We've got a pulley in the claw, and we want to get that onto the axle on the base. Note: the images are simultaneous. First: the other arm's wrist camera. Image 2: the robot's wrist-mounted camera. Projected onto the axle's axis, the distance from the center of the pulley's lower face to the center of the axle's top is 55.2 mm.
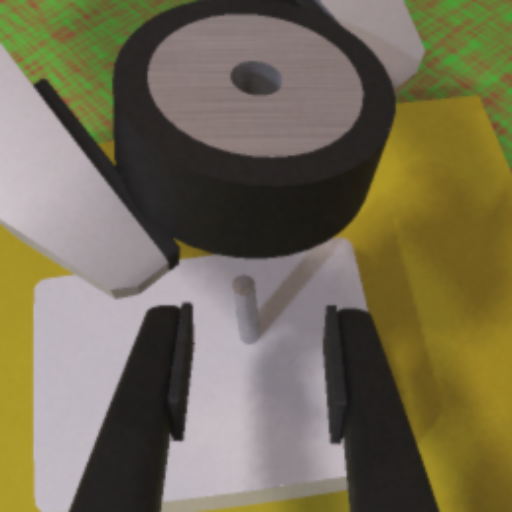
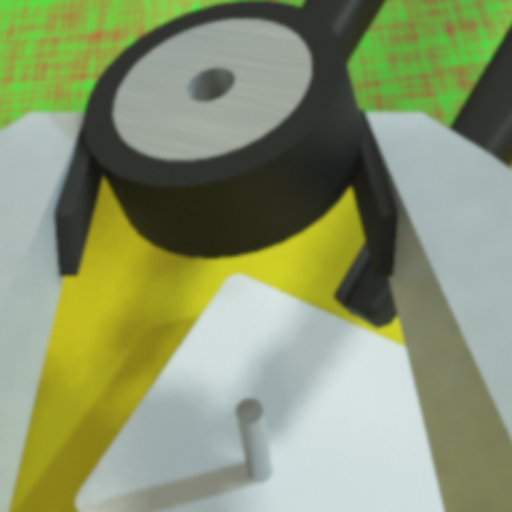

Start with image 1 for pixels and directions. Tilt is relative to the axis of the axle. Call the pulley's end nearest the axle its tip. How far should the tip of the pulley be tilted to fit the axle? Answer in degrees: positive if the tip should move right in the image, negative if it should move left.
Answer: +10°

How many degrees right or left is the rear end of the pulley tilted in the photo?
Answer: 10° right.

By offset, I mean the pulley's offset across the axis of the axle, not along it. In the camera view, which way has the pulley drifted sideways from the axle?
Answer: To the right

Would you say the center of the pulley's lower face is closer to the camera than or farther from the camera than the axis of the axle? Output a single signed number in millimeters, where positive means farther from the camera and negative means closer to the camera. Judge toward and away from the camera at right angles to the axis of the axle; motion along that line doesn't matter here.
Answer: -10.9

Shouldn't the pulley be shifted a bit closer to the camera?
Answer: No
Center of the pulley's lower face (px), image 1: (243, 157)
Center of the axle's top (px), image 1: (243, 285)
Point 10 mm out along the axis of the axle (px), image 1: (240, 260)
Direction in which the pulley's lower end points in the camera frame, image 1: [-0.12, 0.58, 0.80]
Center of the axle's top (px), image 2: (249, 410)
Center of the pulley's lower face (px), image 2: (240, 160)
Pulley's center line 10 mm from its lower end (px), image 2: (221, 111)
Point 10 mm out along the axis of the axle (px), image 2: (244, 382)
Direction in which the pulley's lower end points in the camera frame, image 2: [0.28, 0.72, 0.64]
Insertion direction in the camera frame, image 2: [0.11, 0.70, 0.70]
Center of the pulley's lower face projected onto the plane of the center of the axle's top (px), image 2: (268, 357)
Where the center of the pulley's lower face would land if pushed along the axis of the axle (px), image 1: (260, 328)
